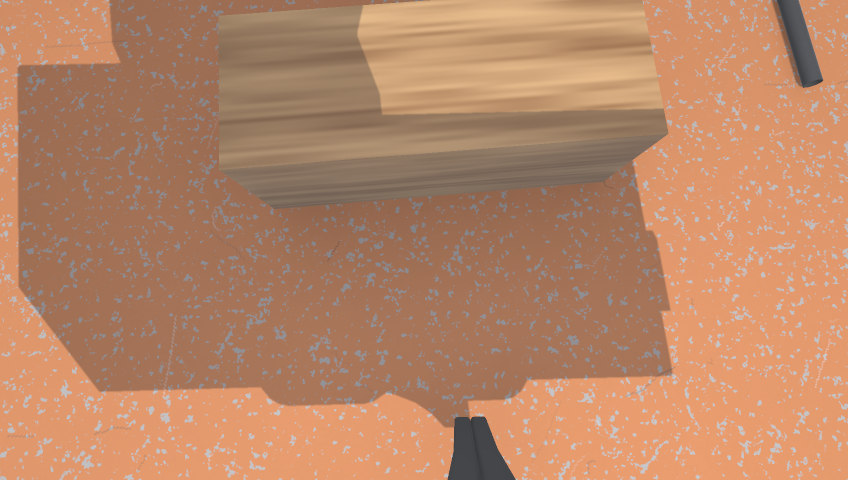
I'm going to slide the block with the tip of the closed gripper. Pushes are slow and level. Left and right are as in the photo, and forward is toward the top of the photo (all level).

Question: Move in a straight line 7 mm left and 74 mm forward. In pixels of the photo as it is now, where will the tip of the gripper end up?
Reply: (435, 129)

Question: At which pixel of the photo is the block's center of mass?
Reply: (435, 109)

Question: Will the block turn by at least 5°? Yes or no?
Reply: No
